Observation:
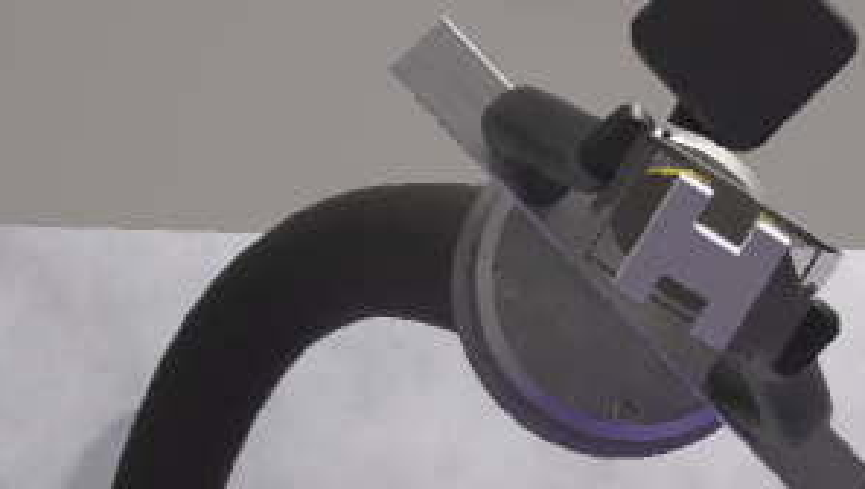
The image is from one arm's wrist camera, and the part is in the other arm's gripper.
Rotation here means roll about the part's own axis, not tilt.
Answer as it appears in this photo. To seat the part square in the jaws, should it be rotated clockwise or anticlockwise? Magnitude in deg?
clockwise, 15 deg
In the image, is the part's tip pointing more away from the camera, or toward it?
toward
